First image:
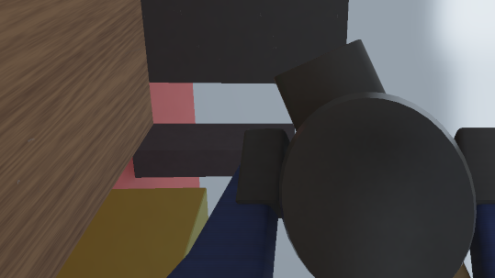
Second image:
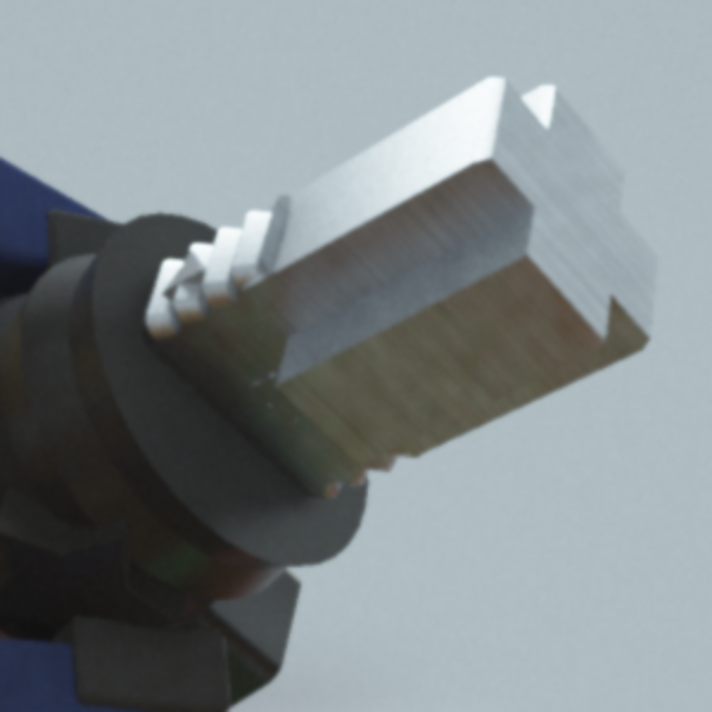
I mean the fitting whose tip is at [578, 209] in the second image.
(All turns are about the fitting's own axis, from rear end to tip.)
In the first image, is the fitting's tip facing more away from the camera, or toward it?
away

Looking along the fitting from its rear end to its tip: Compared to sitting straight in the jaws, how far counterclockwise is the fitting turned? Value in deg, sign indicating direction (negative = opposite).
+24
